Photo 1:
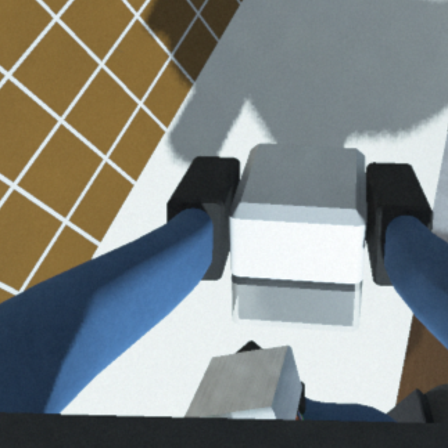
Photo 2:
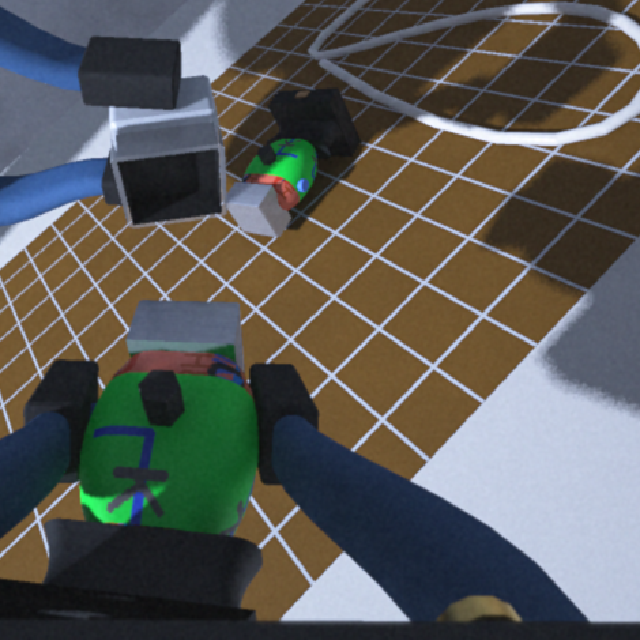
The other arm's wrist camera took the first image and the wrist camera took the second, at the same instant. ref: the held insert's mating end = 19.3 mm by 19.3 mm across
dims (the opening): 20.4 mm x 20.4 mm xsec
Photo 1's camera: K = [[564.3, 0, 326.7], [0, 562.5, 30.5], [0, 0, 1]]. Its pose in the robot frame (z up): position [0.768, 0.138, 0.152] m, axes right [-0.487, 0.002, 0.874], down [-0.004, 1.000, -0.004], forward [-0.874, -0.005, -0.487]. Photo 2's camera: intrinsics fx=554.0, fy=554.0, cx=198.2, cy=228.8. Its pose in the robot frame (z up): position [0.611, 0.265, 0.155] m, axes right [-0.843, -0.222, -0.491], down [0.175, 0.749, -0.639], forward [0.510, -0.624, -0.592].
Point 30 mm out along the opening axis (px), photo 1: [298, 392]
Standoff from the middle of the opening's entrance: 28.1 mm
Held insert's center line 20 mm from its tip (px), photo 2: [176, 420]
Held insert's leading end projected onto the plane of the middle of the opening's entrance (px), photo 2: [180, 225]
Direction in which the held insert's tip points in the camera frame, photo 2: [0.14, -0.59, 0.80]
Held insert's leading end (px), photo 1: [238, 379]
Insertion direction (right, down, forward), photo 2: [-0.12, -0.78, 0.61]

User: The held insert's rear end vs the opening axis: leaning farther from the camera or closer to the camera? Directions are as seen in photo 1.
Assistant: Closer

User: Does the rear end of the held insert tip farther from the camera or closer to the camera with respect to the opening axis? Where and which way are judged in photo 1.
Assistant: Closer

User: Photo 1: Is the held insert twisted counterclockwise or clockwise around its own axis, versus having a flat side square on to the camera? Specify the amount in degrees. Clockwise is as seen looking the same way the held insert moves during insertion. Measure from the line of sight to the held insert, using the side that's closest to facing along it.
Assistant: 25° counterclockwise
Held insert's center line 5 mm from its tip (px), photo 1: [244, 401]
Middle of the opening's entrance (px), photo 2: [173, 189]
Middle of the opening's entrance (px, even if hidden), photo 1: [300, 279]
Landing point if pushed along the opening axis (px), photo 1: [236, 274]
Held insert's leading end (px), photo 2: [194, 334]

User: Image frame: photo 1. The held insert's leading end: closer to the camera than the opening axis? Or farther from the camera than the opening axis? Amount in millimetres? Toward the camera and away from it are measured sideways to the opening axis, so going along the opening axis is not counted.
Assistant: 2.3 mm farther

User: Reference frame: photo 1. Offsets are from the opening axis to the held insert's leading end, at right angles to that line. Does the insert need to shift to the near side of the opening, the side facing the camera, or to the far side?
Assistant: near
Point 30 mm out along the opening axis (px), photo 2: [188, 312]

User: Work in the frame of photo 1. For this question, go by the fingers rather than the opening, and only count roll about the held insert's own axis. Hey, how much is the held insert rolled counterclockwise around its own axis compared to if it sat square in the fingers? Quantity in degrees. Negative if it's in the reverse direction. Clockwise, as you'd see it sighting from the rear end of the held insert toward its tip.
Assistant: +8

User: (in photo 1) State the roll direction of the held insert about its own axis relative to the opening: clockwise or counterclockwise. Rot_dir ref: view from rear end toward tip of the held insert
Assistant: Counterclockwise

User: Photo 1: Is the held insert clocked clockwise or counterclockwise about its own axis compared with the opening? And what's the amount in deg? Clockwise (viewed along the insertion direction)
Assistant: 2° counterclockwise

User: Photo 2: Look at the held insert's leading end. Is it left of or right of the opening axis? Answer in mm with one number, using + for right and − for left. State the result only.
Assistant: +0.6
